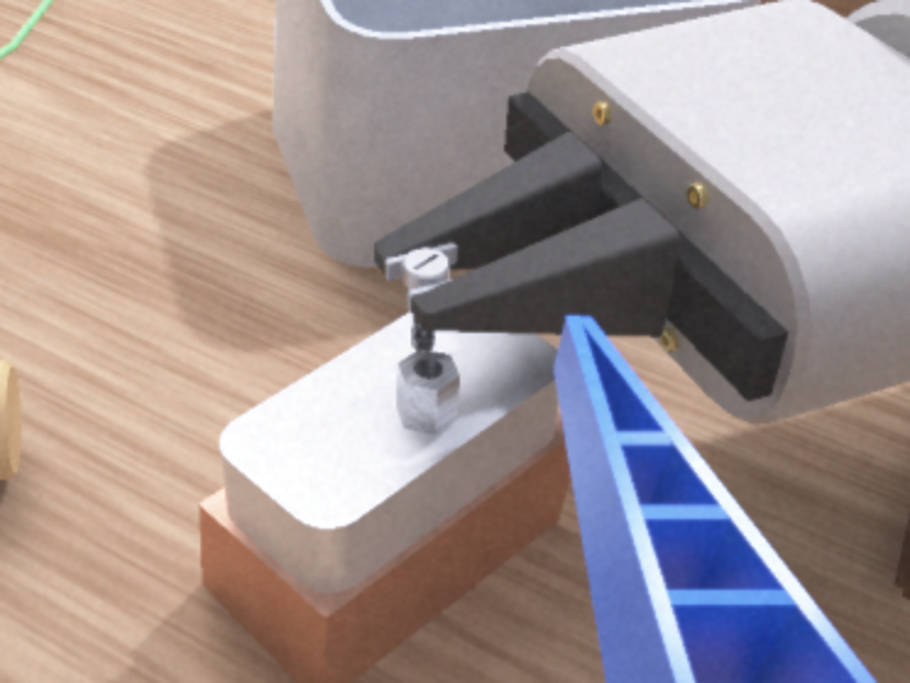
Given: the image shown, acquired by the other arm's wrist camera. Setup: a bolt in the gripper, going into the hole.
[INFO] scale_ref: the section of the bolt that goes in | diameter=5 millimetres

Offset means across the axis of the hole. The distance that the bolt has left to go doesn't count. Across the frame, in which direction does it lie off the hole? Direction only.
left
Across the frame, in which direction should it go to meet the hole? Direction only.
right
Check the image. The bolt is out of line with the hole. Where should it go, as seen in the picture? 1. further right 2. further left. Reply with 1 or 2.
1
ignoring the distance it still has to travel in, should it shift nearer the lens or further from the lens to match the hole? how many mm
nearer the lens, 5.0 mm
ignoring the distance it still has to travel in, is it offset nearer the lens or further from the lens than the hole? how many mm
further from the lens, 5.0 mm
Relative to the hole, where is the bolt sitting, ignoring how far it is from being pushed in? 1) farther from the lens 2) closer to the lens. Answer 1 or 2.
1
